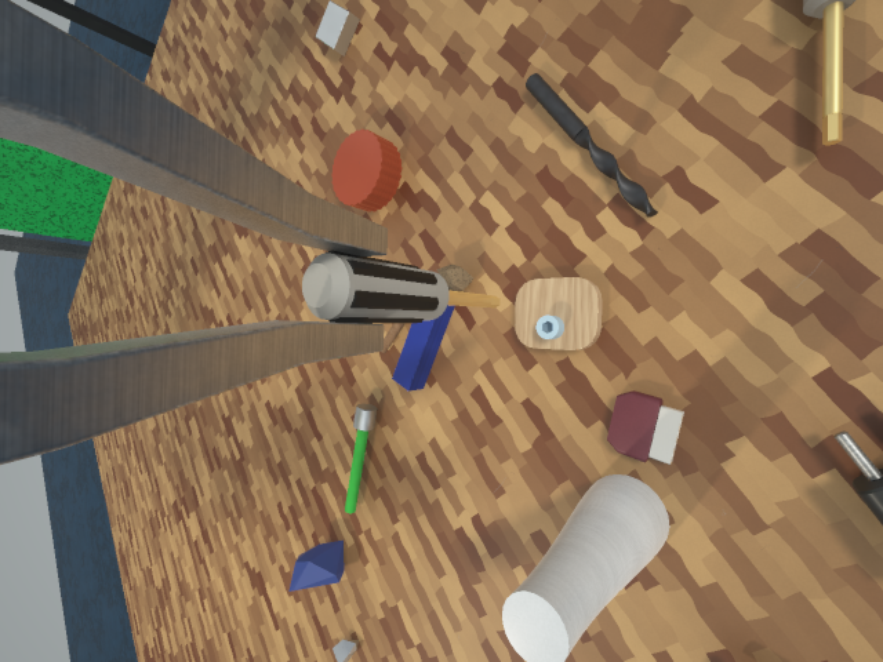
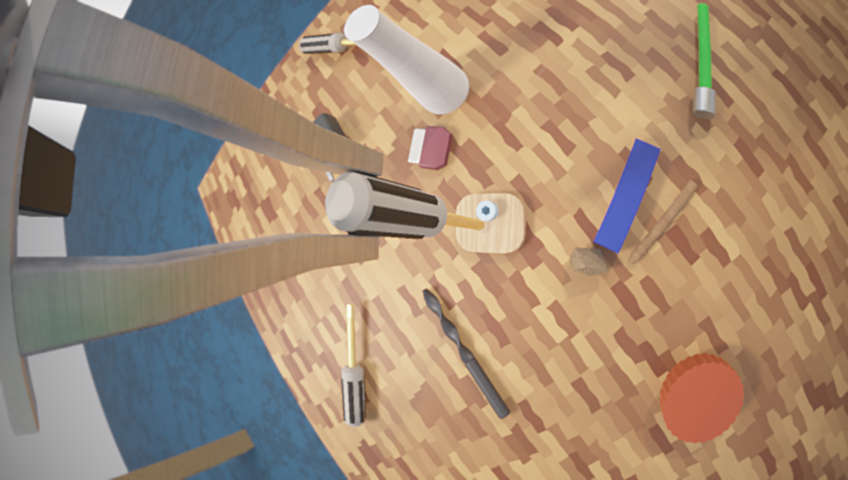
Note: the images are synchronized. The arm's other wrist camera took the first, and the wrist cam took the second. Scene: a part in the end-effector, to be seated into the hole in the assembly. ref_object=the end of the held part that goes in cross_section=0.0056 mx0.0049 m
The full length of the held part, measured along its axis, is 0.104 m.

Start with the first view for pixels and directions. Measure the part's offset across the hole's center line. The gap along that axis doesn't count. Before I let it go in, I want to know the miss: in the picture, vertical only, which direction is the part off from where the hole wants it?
Up
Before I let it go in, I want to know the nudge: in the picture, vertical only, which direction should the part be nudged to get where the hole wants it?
Down
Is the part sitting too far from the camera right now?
Yes
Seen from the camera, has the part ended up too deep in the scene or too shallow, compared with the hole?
Too deep
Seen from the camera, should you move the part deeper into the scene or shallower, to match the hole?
Shallower
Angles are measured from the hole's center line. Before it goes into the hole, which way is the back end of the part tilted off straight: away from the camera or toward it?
The back end is tilted 4° toward the camera.
